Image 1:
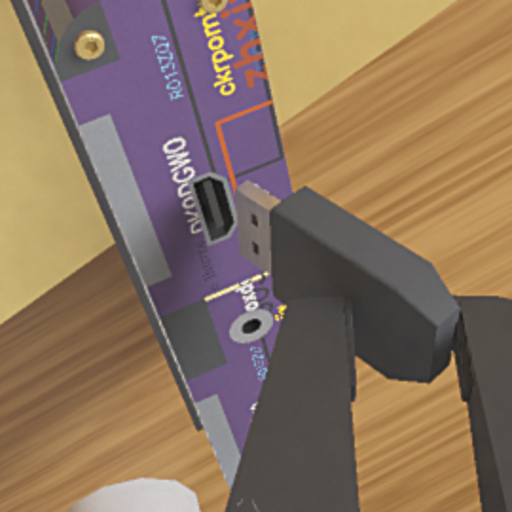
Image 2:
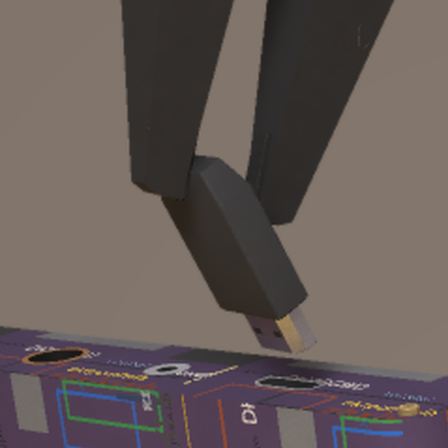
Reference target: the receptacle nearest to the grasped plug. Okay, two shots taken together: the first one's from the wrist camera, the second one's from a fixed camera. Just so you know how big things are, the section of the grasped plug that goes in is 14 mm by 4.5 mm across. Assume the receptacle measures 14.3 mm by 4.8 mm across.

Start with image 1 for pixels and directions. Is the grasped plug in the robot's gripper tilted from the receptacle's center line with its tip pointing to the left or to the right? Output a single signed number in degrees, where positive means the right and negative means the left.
-22
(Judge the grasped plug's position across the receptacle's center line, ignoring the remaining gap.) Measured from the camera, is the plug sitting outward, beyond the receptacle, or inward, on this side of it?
Inward
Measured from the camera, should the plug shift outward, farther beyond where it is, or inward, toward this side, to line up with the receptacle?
Outward
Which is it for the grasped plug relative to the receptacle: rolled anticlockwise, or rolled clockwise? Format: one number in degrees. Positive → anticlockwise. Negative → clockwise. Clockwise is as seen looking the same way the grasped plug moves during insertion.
-9
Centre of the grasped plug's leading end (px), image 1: [246, 214]
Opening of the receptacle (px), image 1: [215, 207]
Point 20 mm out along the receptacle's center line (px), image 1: [258, 289]
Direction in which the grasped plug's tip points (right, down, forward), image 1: [-0.71, -0.47, 0.53]
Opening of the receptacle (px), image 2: [287, 383]
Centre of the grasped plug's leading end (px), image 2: [286, 344]
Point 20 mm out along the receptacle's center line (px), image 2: [274, 277]
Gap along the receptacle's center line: 8.6 mm
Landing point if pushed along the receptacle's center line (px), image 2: [292, 390]
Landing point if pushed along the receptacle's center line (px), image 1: [227, 181]
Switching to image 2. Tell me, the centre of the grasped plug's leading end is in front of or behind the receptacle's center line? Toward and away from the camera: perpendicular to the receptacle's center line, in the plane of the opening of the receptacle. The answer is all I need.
In front
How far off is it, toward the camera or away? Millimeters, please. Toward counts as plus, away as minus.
+5.5 mm
